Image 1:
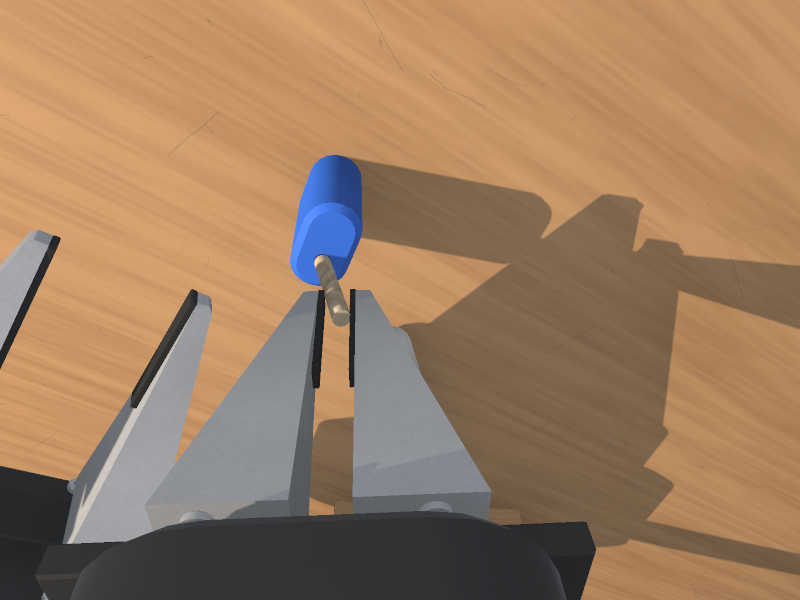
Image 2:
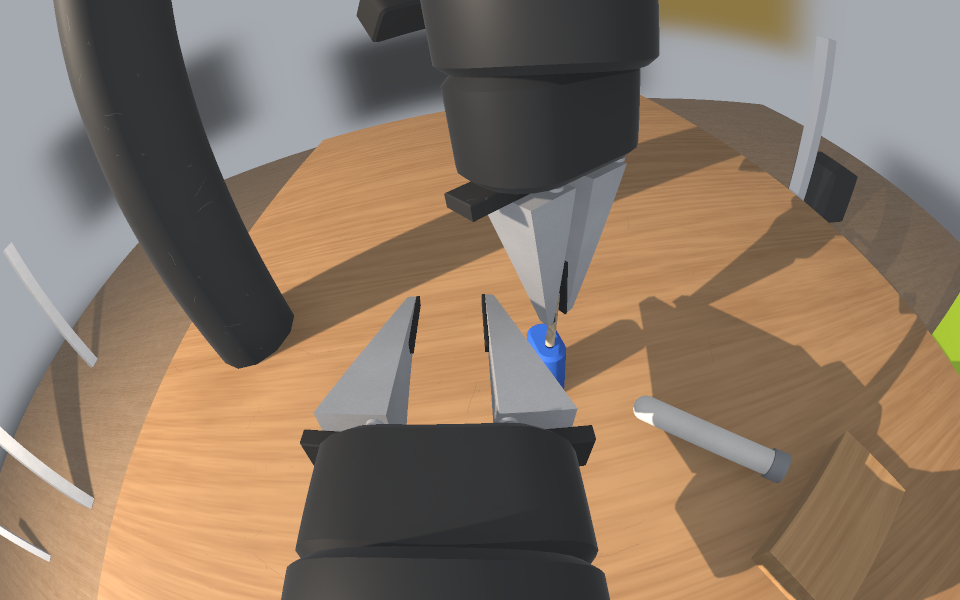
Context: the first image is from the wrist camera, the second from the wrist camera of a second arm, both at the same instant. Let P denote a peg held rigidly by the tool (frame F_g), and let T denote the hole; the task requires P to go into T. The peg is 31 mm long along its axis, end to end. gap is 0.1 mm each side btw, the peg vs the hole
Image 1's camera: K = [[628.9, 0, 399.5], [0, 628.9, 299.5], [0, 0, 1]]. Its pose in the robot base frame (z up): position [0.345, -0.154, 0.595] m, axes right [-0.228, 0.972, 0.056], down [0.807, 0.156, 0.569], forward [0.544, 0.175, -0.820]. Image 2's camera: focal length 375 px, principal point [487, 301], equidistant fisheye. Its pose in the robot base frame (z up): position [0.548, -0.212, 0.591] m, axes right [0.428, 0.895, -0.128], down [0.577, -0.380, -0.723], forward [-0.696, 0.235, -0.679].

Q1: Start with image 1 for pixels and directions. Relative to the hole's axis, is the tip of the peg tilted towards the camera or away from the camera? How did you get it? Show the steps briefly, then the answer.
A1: Tip at [322, 262]
30 mm back along its center line: [340, 316]
If it were straight, that would be at [317, 324]
The difference has a component of 9.0 px towards the camera
At about 3.22 px/mm, that's 9.0 / 3.22 = 2.8 mm
Its rear end leans asin(2.8 / 30) = 5° that way, so its tip points away from the camera
So: away
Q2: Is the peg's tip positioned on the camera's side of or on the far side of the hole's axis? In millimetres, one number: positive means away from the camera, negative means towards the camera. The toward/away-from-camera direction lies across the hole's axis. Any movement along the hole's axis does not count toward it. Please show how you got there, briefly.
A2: Image 1: tip at [322, 262], hole at [322, 261]
Image 2: tip at [549, 344], hole at [550, 344]
Let g be the gap along the axis, d the offset away from image 1's camera, and s the offset to the right in image 1
s ≈ -0.1 mm
In image 1 it looks 0.3 mm out along the axis: 0.52 g + 0.85 d = 0.3
In image 2 it looks 0.4 mm out along the axis: 0.64 g - 0.62 d + 0.46 s = 0.4
Solving: g = 0.7 mm, d = 0.0 mm
So: 0.0
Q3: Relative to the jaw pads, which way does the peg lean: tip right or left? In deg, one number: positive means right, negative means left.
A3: -11
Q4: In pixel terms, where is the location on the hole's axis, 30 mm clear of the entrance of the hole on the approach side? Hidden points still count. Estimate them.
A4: [317, 323]
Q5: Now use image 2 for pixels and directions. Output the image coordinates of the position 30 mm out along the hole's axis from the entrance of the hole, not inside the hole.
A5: [549, 304]
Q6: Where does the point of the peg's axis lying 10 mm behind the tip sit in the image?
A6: [551, 328]
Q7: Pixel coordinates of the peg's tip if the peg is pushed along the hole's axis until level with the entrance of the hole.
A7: [549, 344]
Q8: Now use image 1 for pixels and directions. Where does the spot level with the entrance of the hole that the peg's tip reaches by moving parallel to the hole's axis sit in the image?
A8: [322, 261]
